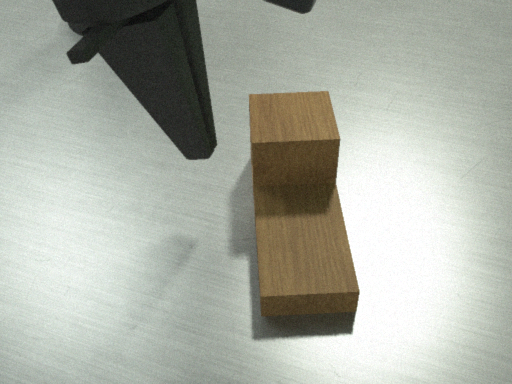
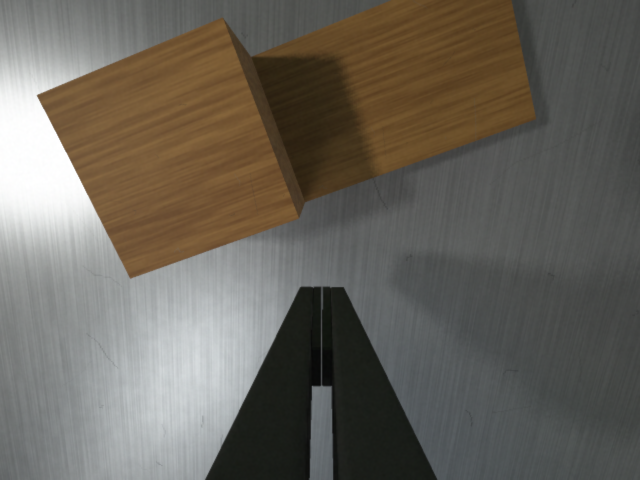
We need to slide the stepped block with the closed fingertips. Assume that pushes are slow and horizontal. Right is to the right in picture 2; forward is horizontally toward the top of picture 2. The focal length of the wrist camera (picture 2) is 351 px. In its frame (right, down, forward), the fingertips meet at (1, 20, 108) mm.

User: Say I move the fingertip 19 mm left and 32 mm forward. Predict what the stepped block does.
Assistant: It slides, and turns clockwise by about 10° (seen from above).

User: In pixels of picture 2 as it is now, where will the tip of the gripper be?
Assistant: (254, 198)

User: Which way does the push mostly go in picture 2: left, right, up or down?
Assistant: up

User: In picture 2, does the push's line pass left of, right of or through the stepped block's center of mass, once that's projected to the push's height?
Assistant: Left of it

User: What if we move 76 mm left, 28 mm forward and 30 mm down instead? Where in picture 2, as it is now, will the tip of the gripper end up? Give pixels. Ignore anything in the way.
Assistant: (118, 201)
